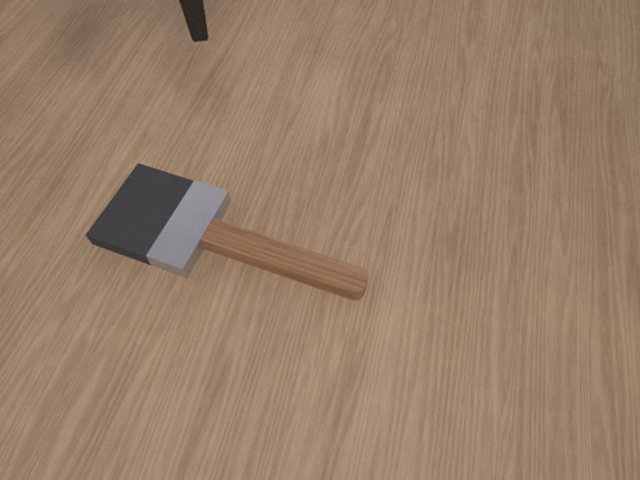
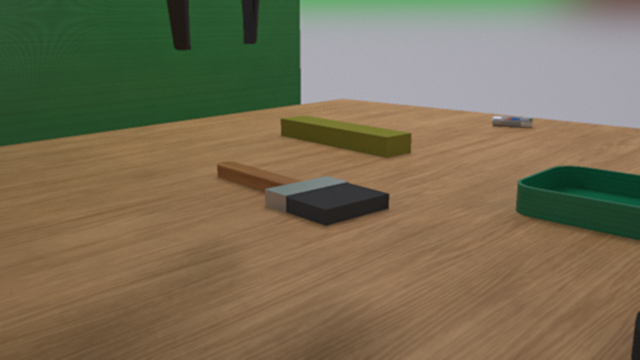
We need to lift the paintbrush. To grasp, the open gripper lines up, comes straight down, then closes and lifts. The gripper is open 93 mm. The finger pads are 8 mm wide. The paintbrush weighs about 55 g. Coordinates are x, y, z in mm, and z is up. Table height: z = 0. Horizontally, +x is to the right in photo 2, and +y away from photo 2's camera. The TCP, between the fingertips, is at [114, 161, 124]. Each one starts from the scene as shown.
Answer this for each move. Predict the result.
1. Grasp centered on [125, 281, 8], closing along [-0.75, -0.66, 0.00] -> It's held firmly, and lifts cleanly.
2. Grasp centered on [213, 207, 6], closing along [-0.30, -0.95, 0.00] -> It slips out as the fingers close.
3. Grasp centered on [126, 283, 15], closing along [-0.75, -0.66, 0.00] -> The fingers miss it, and close on air.
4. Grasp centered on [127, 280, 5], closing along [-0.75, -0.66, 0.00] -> It's held firmly, and lifts cleanly.
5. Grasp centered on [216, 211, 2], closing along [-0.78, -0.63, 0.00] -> A finger hits the paintbrush on the way in.
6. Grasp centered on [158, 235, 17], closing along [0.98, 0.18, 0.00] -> The fingers miss it, and close on air.
